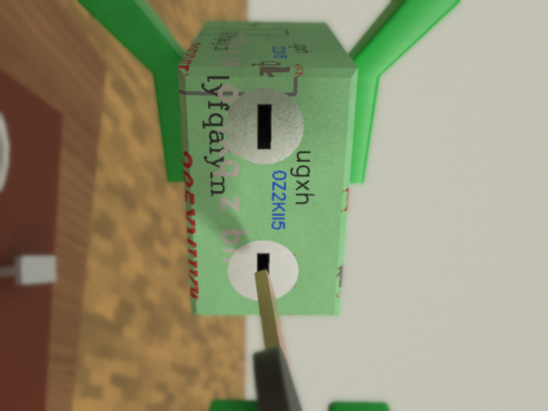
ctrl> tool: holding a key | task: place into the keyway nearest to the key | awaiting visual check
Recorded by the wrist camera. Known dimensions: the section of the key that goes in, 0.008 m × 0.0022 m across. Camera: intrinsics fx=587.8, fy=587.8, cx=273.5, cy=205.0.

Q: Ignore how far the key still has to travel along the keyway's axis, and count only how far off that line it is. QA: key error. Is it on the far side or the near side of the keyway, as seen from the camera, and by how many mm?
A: Near side, 4 mm
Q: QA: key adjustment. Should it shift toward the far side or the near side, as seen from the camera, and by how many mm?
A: Far side, 4 mm
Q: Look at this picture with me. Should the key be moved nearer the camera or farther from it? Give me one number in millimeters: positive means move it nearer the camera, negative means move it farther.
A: -4 mm
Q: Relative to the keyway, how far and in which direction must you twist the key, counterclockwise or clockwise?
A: Twist it 16° clockwise.
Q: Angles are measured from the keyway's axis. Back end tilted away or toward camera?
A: toward
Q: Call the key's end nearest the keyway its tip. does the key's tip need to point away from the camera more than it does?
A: no
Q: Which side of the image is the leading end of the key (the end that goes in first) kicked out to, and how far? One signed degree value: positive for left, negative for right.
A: 4°
